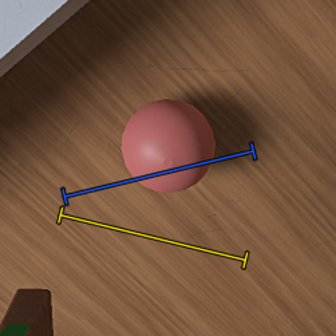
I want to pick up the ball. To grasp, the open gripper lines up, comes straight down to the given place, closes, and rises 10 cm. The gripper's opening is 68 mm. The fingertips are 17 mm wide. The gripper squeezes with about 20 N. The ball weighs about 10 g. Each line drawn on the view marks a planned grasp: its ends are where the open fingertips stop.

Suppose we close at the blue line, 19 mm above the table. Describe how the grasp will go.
It's held firmly, and lifts cleanly.
